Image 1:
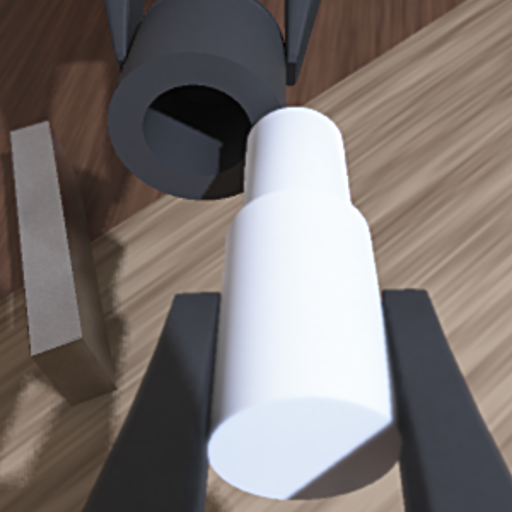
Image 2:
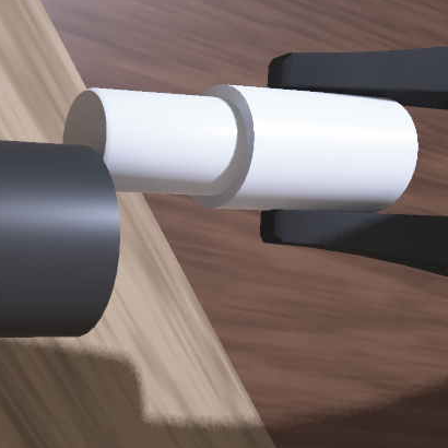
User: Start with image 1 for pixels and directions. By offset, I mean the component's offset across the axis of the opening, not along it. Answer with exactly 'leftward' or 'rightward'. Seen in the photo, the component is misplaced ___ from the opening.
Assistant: rightward
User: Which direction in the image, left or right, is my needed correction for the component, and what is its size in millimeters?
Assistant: Left, 14.2 mm
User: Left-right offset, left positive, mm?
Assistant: -14.2 mm
